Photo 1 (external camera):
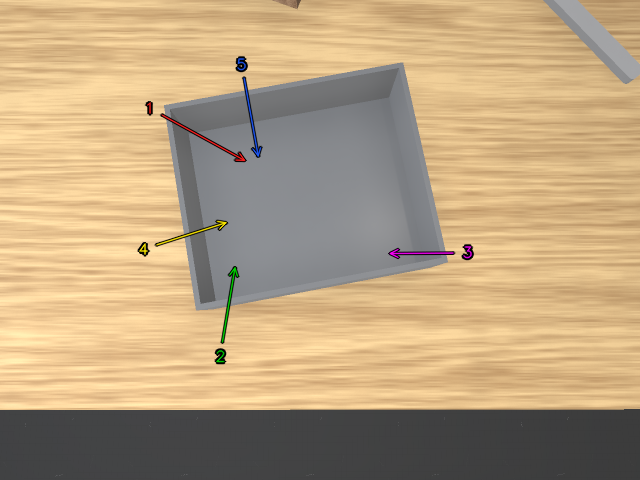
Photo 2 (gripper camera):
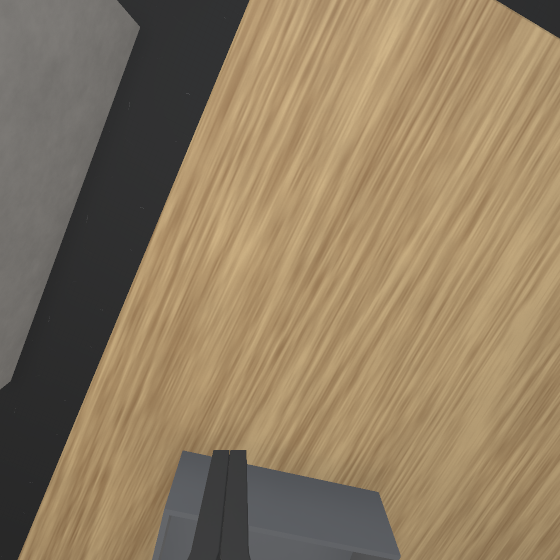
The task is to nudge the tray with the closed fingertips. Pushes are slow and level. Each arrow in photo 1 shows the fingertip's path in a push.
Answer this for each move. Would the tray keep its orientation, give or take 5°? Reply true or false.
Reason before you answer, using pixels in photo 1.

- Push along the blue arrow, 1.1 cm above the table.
Center of mass: (304, 193)
Path: (244, 78) to (258, 155)
Looking along the push, its line passes 3.3 cm right of the center of mass.
Pushing on the right turns it counterclockwise.
Answer: false
